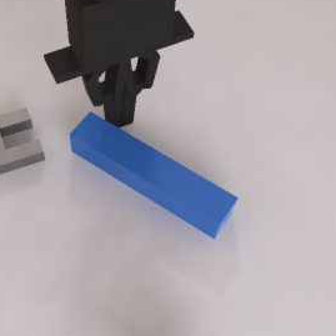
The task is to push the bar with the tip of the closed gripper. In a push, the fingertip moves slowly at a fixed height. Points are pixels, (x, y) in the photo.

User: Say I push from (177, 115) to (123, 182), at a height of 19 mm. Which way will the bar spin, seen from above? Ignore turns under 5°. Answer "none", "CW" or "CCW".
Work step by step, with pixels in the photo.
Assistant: In the photo, it goes mostly down.
The center of mass is at (150, 173). Projected to the push's height, it's at (151, 168).
The push's line passes left of the center of mass.
Pushing down, left of the center of mass, turns it counterclockwise.
Answer: CCW
